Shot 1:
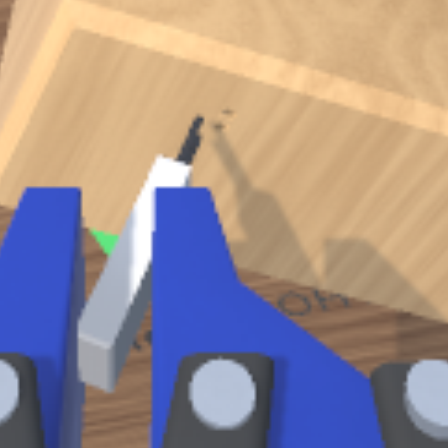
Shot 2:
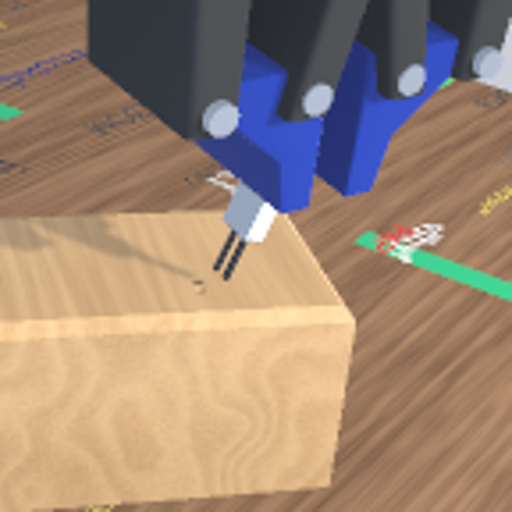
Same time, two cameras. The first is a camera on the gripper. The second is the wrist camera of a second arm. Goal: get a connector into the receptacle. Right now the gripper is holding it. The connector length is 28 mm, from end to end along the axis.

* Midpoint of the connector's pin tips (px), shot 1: (199,127)
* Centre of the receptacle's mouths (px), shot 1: (224,121)
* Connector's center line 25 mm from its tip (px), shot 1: (105,334)
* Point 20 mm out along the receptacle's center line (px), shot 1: (227,304)
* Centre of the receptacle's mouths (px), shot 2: (198,286)
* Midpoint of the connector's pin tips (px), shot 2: (220,274)
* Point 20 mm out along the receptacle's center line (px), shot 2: (210,163)
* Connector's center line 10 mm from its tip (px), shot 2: (248,217)
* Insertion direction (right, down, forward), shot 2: [-0.09, 0.82, 0.56]
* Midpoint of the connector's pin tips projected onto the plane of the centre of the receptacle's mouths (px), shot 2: (219,285)
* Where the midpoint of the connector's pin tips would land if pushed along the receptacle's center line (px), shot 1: (199,113)
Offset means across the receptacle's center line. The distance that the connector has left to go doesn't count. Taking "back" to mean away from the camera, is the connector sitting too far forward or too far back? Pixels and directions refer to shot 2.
too far back
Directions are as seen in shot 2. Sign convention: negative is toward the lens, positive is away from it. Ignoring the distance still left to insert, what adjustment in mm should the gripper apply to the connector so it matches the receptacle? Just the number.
-1
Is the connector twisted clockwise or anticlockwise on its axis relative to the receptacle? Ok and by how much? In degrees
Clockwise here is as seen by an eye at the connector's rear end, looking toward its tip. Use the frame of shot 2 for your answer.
Hard to tell from this view: probably between 8.0° anticlockwise and 44.0° anticlockwise. A closer look or another angle would help.
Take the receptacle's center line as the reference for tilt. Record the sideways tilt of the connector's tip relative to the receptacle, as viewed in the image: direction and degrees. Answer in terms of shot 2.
Left, 19.0°
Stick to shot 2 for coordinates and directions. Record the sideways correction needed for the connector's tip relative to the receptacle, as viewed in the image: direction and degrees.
Right, 19.0°
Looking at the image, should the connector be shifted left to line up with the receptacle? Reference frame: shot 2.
Yes
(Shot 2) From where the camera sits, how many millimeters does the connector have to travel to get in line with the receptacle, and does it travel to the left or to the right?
3 mm, to the left
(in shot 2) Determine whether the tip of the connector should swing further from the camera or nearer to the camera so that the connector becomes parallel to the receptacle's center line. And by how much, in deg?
Further, 6.1°
